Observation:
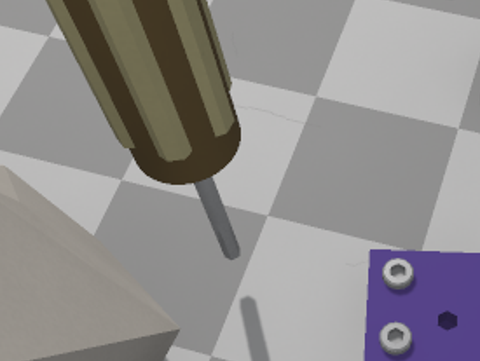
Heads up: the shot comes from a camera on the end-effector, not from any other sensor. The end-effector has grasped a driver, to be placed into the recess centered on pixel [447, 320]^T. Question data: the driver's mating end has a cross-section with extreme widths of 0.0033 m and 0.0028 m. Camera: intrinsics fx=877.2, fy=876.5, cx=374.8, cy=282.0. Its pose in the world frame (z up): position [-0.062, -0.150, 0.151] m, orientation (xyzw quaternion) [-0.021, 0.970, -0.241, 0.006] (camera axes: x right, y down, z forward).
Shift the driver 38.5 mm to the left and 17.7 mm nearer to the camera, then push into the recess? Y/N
No. That move goes the wrong way. Tilt the driver's upper end 4 degrees to the right, pivoting on its leading end. Twist it 2 degrees clockwise, as seen from its upper end. Move the driver 38.5 mm to the right and 17.7 mm nearer to the camera. Then guide it straight in.

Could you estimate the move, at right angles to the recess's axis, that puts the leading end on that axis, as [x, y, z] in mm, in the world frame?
[-40.5, 12.3, 0.0]

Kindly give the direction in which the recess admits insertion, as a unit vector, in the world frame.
[0.00, 0.00, -1.00]

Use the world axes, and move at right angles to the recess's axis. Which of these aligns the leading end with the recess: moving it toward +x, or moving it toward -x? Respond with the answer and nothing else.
-x

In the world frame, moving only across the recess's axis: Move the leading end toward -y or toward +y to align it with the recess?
+y
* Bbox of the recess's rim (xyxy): [437, 311, 456, 330]
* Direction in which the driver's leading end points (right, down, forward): [0.07, 0.49, 0.87]
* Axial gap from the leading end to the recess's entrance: 0.2 mm
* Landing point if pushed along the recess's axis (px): [232, 254]
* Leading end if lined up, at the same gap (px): [447, 320]
